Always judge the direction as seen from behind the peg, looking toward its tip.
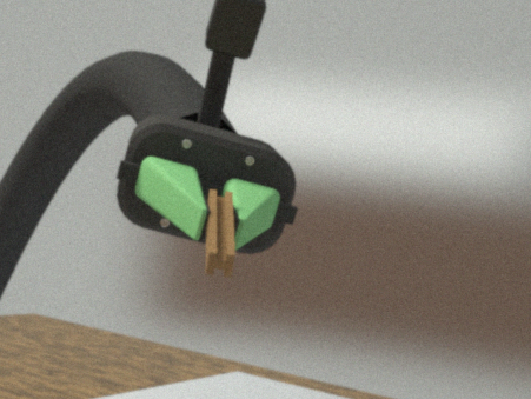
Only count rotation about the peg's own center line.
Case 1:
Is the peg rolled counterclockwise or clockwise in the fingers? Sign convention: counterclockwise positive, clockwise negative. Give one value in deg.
-9

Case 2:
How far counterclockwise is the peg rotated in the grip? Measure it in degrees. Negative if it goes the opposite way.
-9
